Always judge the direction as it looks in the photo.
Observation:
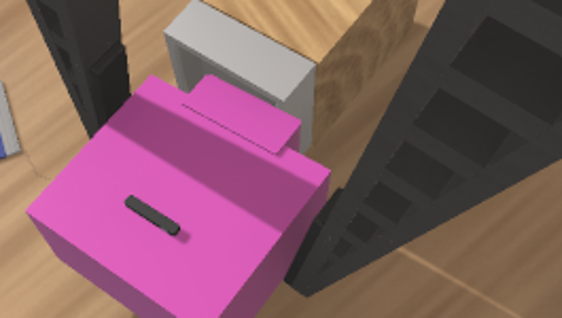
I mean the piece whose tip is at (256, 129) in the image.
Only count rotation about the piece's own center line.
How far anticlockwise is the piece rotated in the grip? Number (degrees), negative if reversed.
9.4
